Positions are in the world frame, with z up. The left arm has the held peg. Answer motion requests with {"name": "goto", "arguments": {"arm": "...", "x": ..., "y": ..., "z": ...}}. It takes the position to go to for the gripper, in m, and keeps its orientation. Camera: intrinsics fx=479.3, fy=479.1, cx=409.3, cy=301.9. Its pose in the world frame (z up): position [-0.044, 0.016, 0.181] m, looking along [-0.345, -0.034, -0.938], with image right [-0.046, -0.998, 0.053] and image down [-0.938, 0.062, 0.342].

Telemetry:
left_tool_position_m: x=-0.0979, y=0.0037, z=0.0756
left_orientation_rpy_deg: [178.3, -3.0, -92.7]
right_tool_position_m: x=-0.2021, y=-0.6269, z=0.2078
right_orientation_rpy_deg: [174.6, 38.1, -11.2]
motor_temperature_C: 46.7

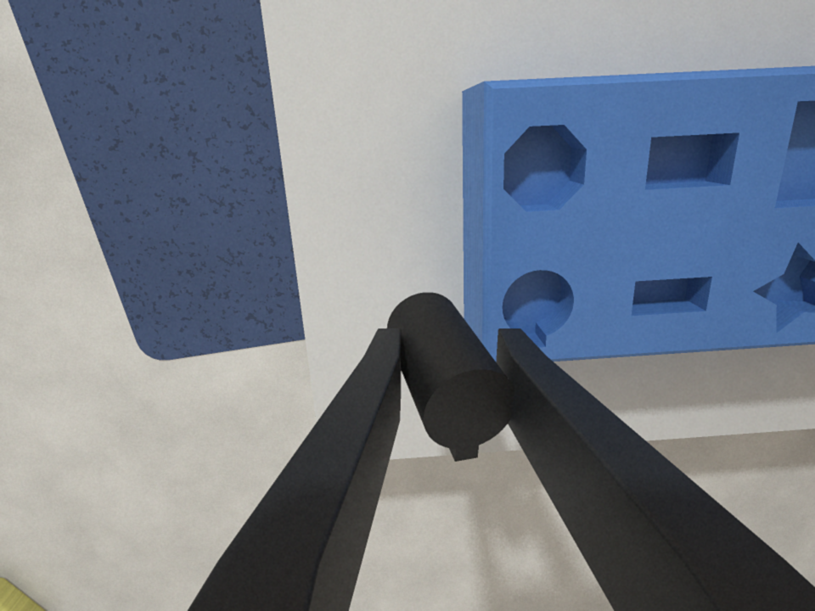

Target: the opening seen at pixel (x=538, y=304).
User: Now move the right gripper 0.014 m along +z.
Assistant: {"name": "goto", "arguments": {"arm": "right", "x": -0.2021, "y": -0.6269, "z": 0.2218}}
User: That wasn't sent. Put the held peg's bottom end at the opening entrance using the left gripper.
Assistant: {"name": "goto", "arguments": {"arm": "left", "x": -0.0967, "y": -0.0304, "z": 0.0681}}
